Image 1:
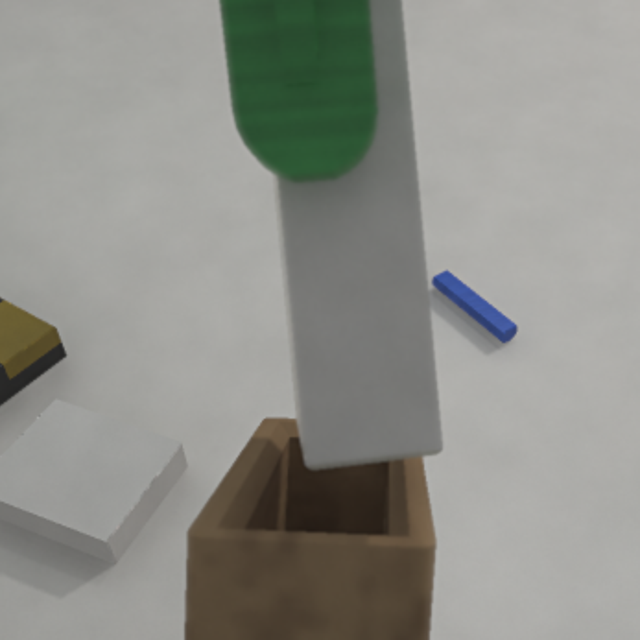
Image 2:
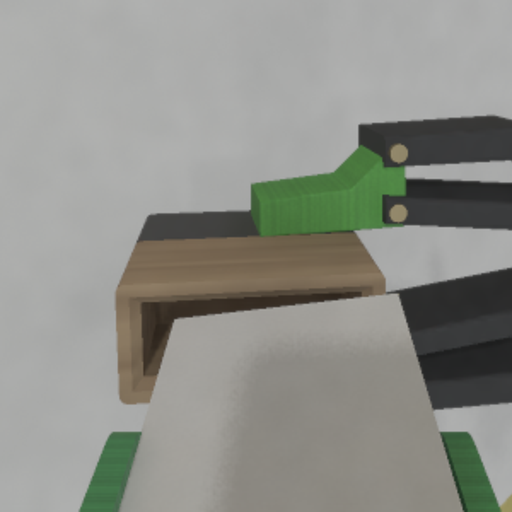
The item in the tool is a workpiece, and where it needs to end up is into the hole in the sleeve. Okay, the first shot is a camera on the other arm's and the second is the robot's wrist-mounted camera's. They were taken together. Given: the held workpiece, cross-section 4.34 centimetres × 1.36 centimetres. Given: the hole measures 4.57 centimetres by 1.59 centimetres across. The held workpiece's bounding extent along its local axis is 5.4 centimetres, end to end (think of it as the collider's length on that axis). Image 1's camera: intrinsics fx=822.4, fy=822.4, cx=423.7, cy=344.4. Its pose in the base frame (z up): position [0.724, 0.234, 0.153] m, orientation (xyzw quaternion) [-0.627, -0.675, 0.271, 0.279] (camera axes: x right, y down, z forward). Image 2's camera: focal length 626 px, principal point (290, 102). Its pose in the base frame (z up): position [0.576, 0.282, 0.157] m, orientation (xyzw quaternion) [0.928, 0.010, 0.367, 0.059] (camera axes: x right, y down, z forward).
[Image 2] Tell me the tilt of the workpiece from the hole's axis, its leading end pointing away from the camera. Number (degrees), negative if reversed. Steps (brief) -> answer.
Leading end at (290, 334)
30 mm back along its center line: (290, 458)
If it were straight, that would be at (310, 430)
The difference has a component of 25.2 px away from the camera
At about 6.19 px/mm, that's 25.2 / 6.19 = 4.1 mm
Its tail end leans asin(4.1 / 30) = 8° that way, so its leading end points towards the camera
Answer: -8
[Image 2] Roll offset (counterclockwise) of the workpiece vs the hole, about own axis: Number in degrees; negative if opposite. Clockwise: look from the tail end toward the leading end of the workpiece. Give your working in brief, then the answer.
Across its leading end, its midline runs from (184, 347) to (397, 322)
Matched to the hole, that would run from (182, 334) to (397, 334)
So it's rolled about 8° counterclockwise
Answer: +8
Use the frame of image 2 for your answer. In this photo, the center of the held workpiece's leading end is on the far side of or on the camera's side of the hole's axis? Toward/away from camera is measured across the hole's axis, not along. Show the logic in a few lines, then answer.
Image 2: leading end at (290, 334), hole at (254, 338)
Image 1: leading end at (355, 435), hole at (330, 466)
Let g be the gap along the axis, d the offset away from image 2's camera, and s the offset to the right in image 2
s ≈ 7.2 mm
In image 2 it looks 0.3 mm out along the axis: 0.45 g + 0.89 d - 0.05 s = 0.3
In image 1 it looks 3.9 mm out along the axis: 0.96 g - 0.02 d - 0.27 s = 3.9
Solving: g = 6.0 mm, d = -2.3 mm
Answer: camera's side
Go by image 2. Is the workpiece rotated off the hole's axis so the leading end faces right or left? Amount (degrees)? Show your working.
Leading end at (290, 334)
30 mm back along its center line: (290, 458)
If it were straight, that would be at (310, 430)
The difference has a component of 24.6 px left
At about 6.71 px/mm, that's 24.6 / 6.71 = 3.7 mm
Its tail end leans asin(3.7 / 30) = 7° that way, so its leading end points right
Answer: 7° right
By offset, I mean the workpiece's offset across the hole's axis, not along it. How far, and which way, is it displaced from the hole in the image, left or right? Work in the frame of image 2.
7.2 mm right
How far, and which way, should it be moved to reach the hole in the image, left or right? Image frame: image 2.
7.2 mm left
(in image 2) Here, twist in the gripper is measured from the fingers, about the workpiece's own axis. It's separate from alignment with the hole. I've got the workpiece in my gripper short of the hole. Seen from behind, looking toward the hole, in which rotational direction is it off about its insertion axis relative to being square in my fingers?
Counter-clockwise
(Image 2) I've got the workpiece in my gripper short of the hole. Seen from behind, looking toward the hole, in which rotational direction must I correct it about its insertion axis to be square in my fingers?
Clockwise
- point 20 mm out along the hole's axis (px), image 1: (337, 317)
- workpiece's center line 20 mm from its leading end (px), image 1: (340, 275)
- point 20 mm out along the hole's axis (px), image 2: (259, 393)
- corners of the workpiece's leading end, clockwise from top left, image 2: (178, 319), (394, 294), (400, 349), (189, 373)
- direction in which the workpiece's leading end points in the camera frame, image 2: [0.00, -0.26, 0.97]
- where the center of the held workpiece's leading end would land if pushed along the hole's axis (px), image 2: (287, 320)
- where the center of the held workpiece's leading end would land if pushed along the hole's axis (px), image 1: (353, 482)
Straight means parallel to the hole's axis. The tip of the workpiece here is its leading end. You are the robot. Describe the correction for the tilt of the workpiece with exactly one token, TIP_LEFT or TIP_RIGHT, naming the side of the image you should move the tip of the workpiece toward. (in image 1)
TIP_LEFT
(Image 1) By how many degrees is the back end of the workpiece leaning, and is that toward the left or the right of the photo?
8°, toward the left.
